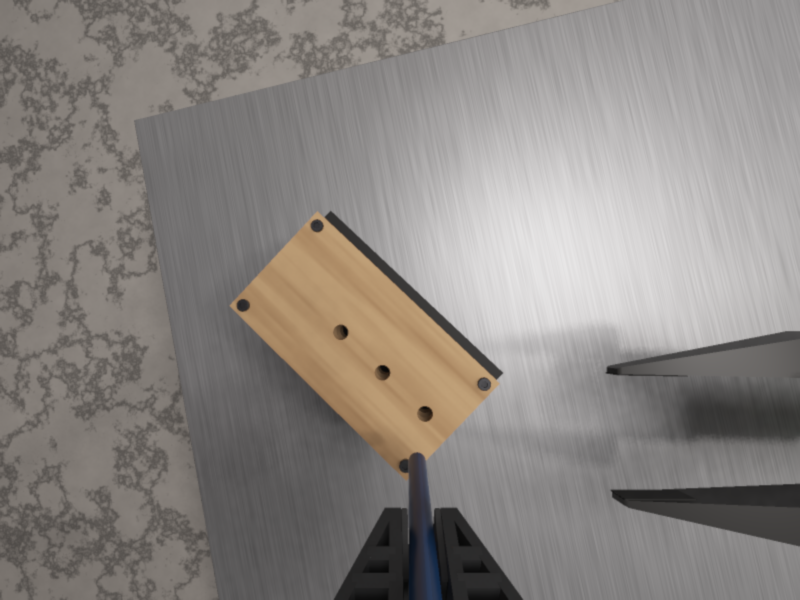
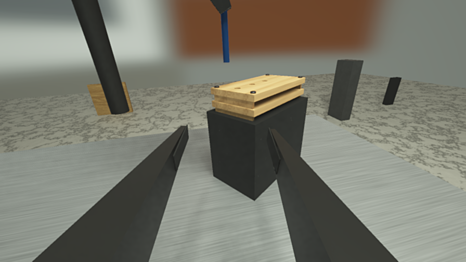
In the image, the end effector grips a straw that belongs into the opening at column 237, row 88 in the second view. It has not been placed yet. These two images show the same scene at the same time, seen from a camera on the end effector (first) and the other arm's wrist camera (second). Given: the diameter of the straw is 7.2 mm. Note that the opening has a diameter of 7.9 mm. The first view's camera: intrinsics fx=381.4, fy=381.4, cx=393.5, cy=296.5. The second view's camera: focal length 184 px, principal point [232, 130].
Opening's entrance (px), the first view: [425, 413]
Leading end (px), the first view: [417, 460]
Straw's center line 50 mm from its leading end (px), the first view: [421, 530]
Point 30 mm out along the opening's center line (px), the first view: [425, 433]
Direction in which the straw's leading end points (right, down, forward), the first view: [0.04, 0.03, 1.00]
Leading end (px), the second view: [226, 62]
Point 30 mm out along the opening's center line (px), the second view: [236, 61]
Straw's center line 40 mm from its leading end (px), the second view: [224, 22]
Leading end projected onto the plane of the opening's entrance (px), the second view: [227, 88]
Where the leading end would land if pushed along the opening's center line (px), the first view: [417, 437]
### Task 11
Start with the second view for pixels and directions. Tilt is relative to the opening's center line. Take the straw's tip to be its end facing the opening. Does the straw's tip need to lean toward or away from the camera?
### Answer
It needs to lean toward the camera.
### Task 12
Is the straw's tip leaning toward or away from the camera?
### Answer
It's leaning away from the camera.
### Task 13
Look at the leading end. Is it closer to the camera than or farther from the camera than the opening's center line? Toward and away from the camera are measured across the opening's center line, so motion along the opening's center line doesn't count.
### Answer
Farther
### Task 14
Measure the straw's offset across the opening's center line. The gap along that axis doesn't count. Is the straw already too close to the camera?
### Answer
No
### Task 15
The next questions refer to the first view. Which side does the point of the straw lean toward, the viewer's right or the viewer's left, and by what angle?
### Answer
The viewer's left, 1.8°
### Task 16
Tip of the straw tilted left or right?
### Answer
Left
